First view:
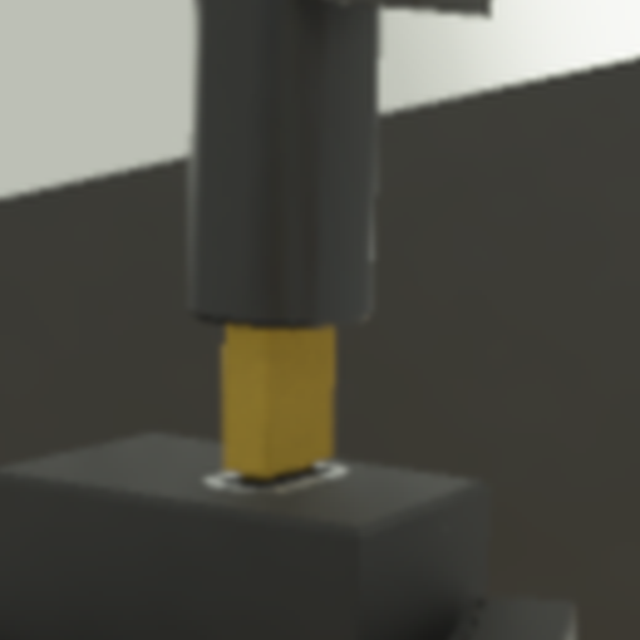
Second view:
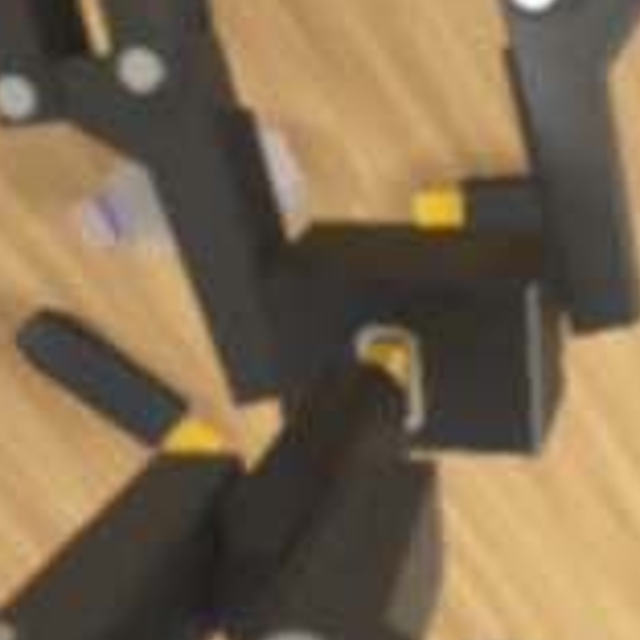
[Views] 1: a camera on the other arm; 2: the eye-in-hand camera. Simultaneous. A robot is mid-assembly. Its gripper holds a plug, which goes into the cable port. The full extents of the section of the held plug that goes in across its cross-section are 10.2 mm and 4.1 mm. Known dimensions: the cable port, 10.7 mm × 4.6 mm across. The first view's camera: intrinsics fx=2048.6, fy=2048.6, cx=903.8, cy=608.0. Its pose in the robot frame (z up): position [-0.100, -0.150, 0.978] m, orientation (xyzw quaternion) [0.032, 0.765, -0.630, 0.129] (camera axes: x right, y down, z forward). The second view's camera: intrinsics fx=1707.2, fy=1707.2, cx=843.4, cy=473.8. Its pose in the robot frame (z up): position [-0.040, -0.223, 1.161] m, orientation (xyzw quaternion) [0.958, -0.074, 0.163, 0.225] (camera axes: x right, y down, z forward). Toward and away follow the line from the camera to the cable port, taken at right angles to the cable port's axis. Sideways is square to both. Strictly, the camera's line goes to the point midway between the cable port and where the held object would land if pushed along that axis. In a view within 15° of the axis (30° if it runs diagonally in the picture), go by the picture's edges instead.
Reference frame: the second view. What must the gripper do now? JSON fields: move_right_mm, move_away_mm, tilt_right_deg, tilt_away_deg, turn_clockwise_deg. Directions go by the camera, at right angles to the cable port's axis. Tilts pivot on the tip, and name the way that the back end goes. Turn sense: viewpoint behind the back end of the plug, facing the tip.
{"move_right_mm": 0.0, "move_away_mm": 0.0, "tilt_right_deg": 0, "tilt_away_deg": 0, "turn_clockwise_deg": 0}
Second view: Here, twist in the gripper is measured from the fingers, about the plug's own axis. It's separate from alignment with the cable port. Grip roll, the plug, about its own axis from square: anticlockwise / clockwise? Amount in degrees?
0 degrees
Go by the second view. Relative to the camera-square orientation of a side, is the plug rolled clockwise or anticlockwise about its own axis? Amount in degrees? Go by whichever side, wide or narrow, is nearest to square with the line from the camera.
anticlockwise, 32 degrees
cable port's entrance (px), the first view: (278, 476)
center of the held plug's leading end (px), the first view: (278, 465)
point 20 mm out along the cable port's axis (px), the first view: (285, 211)
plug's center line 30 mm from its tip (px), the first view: (288, 60)
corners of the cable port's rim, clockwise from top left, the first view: (212, 482), (286, 461), (339, 469), (269, 491)
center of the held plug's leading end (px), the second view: (388, 382)
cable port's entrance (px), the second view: (390, 379)
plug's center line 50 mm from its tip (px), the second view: (255, 600)
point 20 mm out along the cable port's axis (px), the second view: (345, 452)
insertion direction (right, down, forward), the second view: [-0.01, -0.43, 0.90]
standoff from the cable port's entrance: 0.9 mm
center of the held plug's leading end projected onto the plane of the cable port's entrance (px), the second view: (390, 379)
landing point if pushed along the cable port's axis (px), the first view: (278, 476)
